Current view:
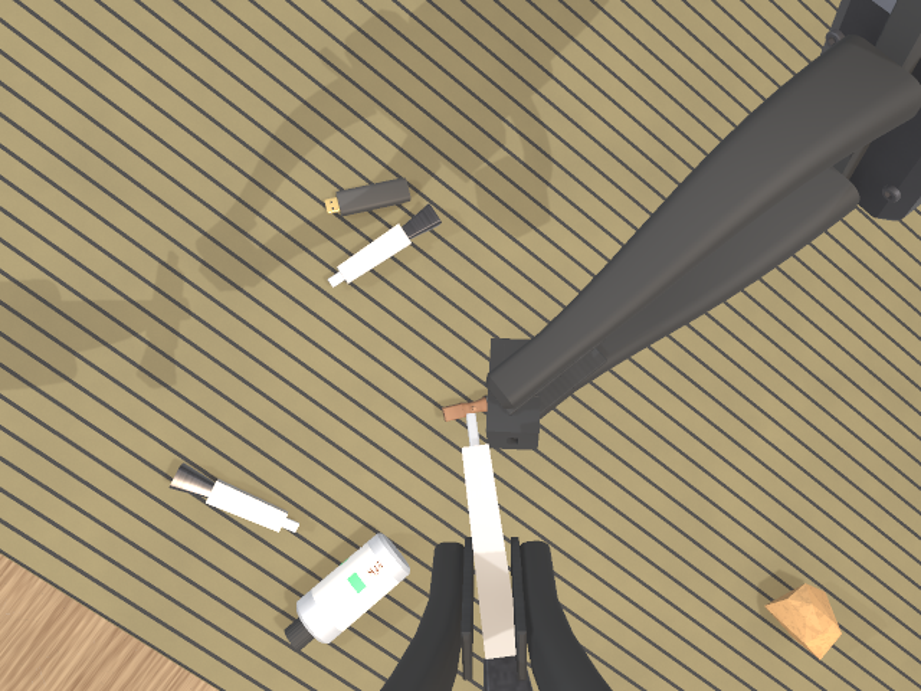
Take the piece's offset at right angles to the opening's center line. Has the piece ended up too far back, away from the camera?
No
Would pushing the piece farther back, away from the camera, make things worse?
No
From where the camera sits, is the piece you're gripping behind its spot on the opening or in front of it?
In front
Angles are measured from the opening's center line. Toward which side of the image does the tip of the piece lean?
Left
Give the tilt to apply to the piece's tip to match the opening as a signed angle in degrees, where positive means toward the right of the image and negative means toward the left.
+11°
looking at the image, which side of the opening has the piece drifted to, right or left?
left
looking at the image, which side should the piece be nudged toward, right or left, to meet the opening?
right
